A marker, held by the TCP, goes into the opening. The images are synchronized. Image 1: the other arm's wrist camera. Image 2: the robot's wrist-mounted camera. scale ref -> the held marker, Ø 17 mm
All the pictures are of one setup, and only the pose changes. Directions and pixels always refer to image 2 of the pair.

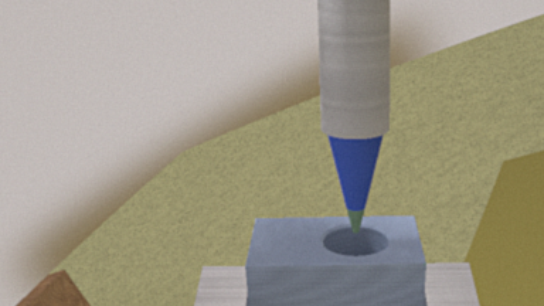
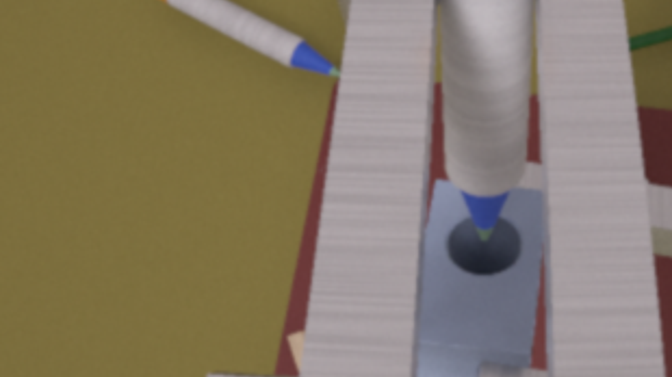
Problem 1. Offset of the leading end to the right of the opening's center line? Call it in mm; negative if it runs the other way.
0.0

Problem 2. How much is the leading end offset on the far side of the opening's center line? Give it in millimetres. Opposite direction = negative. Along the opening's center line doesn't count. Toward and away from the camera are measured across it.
0.0

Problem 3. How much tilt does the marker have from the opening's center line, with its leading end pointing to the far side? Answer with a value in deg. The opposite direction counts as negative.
0

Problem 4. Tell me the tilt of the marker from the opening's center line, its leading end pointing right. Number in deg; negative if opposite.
0
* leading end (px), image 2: (484, 237)
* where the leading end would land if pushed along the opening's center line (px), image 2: (484, 242)

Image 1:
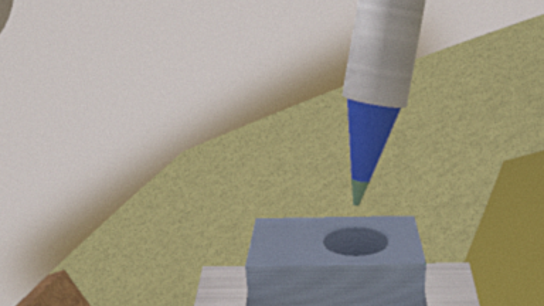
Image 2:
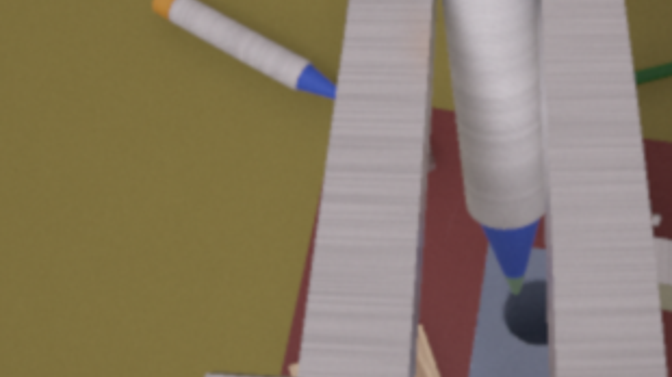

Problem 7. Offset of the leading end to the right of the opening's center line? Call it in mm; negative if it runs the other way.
-6.4

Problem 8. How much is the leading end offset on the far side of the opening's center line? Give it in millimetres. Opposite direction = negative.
0.0

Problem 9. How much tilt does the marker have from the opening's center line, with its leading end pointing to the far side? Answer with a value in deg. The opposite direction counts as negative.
-10

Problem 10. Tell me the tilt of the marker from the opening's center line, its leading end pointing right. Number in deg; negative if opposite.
9
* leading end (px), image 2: (516, 291)
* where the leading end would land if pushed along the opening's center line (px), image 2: (513, 307)
